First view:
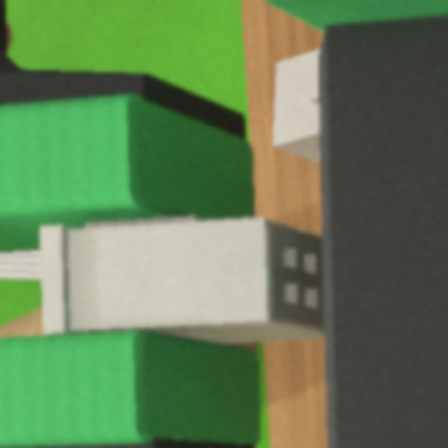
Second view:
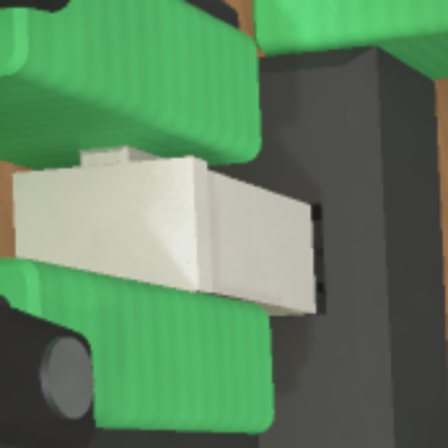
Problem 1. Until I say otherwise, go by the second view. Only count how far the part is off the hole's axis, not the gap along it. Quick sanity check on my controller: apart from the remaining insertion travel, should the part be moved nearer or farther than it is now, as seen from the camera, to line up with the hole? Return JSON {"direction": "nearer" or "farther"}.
{"direction": "farther"}
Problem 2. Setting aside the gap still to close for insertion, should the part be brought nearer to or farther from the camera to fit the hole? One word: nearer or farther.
farther
